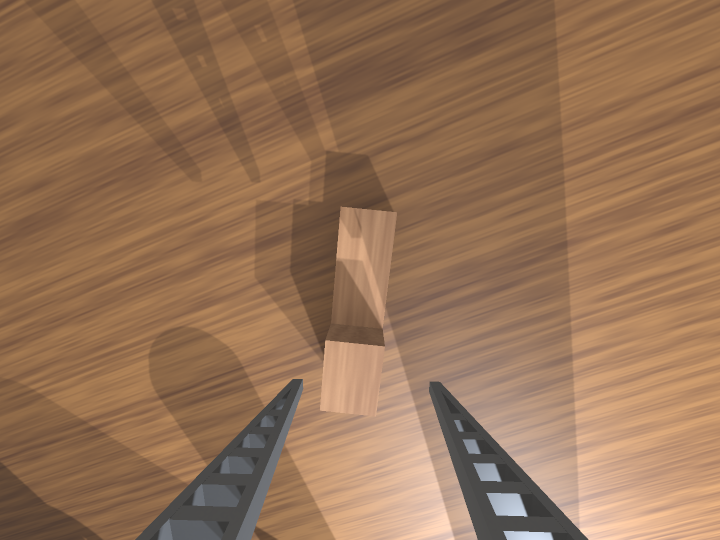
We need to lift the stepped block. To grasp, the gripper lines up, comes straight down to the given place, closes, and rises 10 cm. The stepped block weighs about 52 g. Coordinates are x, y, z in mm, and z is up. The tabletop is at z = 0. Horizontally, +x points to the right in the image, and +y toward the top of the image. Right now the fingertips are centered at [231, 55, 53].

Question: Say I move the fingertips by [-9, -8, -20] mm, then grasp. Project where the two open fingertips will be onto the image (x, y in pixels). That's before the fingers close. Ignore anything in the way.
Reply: [295, 373] and [402, 375]

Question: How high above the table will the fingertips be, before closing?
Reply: 32 mm

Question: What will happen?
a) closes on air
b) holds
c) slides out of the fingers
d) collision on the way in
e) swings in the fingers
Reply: b

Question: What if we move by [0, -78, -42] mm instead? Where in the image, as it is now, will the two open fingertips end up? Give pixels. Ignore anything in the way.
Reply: [322, 447] and [409, 449]

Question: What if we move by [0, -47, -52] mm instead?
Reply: [322, 396] and [407, 398]

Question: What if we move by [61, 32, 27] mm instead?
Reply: [455, 352] and [631, 355]

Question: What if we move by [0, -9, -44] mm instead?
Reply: [319, 353] and [412, 354]

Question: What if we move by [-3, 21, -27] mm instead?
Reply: [307, 321] and [414, 322]
